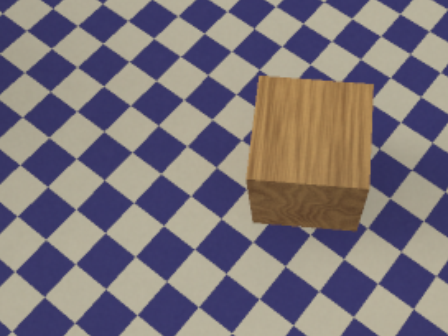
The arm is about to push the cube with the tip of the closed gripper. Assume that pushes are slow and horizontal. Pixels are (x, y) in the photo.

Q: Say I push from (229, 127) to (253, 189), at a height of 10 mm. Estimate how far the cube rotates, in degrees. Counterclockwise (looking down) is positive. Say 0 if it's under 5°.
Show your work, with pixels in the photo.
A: In the photo, it goes mostly down.
The center of mass is at (310, 157). Projected to the push's height, it's at (309, 166).
The push's line passes left of the center of mass.
Pushing down, left of the center of mass, turns it counterclockwise.
Answer: 14
